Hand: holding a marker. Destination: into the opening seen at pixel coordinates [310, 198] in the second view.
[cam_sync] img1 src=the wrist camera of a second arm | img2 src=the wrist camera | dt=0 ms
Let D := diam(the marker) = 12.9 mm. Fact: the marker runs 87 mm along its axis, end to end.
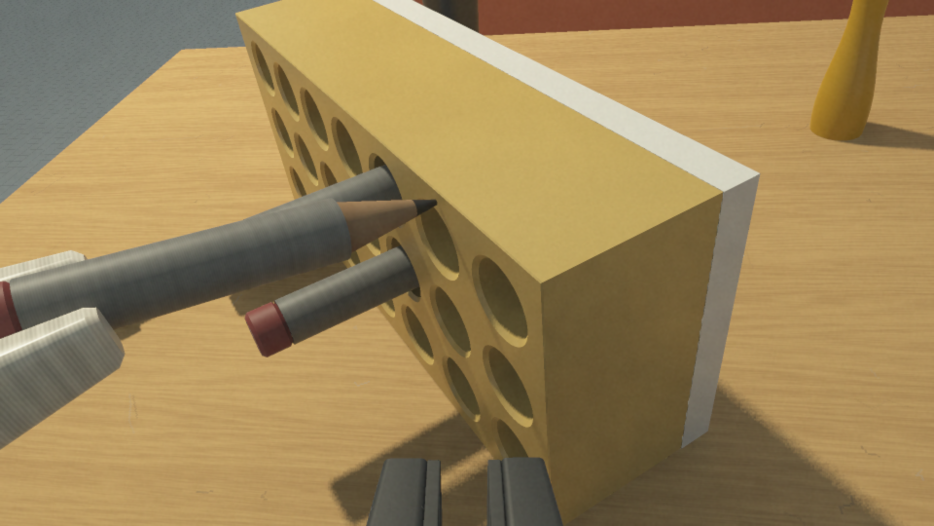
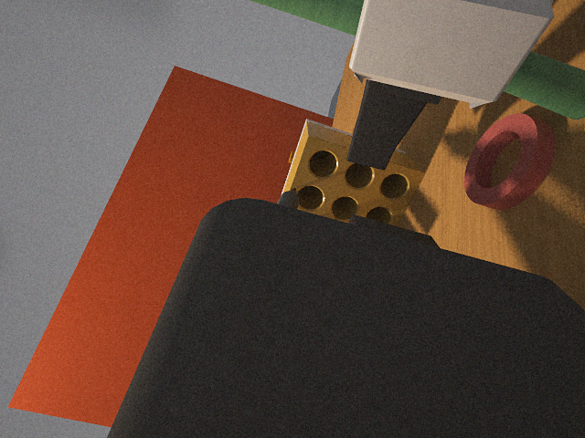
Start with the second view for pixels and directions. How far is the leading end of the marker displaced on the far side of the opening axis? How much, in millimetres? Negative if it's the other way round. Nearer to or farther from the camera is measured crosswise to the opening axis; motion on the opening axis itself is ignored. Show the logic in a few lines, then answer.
The second view: leading end at [294, 188], opening at [310, 198]
The first view: leading end at [436, 202], opening at [435, 239]
Let g be the gap along the axis, d the offset away from the second view's camera, and s the offset to the right in the second view
s ≈ -10.6 mm
In the second view it looks -7.7 mm out along the axis: 0.41 g + 0.91 d + 0.05 s = -7.7
In the first view it looks -3.3 mm out along the axis: 0.95 g + 0.3 d + 0.1 s = -3.3
Solving: g = 0.2 mm, d = -7.9 mm
Answer: -7.9
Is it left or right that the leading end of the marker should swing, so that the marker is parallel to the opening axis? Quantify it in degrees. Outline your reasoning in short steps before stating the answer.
Leading end at [294, 188]
30 mm back along its center line: [287, 204]
If it were straight, that would be at [294, 207]
The difference has a component of 6.5 px left
At about 1.61 px/mm, that's 6.5 / 1.61 = 4.0 mm
Its tail end leans asin(4.0 / 30) = 8° that way, so its leading end points right
Answer: 8° left
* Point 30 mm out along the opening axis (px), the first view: [316, 292]
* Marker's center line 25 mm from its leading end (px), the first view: [326, 232]
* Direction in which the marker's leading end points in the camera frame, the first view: [0.86, -0.28, 0.43]
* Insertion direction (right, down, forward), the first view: [0.85, -0.40, 0.35]
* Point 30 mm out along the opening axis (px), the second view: [311, 217]
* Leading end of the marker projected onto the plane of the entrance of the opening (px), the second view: [294, 188]
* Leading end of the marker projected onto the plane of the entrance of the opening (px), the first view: [436, 201]
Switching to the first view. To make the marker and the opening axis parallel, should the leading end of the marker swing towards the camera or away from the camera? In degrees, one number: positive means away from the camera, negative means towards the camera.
-5
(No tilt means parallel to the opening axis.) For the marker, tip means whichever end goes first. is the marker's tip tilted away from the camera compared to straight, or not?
yes
